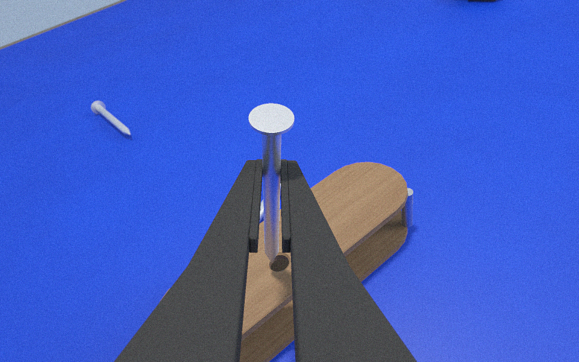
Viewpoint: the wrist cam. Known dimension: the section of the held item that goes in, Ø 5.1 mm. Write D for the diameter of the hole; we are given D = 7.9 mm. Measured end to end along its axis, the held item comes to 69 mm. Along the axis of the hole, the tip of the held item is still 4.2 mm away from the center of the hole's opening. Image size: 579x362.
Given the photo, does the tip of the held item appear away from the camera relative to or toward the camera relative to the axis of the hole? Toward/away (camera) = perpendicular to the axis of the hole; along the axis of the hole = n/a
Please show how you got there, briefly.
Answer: Leading end at (271, 261), hole at (278, 262)
Gap along the axis ≈ 4.2 mm
Pushed straight in, it lands at (273, 268)
Its miss has a component of 4.3 px toward the camera
Scale that way ≈ 2.06 px/mm
Offset = 4.3 / 2.06 = 2.1 mm
Final answer: toward

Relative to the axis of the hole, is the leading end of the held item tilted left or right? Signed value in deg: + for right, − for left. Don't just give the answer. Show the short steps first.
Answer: Leading end at (271, 261)
50 mm back along its center line: (271, 170)
If it were straight, that would be at (235, 158)
The difference has a component of 30.1 px right
At about 3.47 px/mm, that's 30.1 / 3.47 = 8.7 mm
Its top leans asin(8.7 / 50) = 10° that way, so its leading end points left
Final answer: -10

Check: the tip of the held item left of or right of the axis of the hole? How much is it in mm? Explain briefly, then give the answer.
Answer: Leading end at (271, 261), hole at (278, 262)
Gap along the axis ≈ 4.2 mm
Pushed straight in, it lands at (273, 268)
Its miss has a component of 6.4 px left
Scale that way ≈ 2.61 px/mm
Offset = 6.4 / 2.61 = 2.5 mm
Final answer: left, 2.5 mm

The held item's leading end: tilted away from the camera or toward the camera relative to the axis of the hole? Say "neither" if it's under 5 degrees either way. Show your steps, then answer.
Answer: Leading end at (271, 261)
50 mm back along its center line: (271, 170)
If it were straight, that would be at (235, 158)
The difference has a component of 18.3 px toward the camera
At about 2.08 px/mm, that's 18.3 / 2.08 = 8.8 mm
Its top leans asin(8.8 / 50) = 10° that way, so its leading end points away from the camera
Final answer: away
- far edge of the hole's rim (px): (275, 254)
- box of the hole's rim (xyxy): [268, 253, 288, 270]
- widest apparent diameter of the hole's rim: 20 px
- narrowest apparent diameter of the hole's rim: 16 px
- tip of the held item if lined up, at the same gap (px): (276, 255)
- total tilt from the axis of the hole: 14 degrees
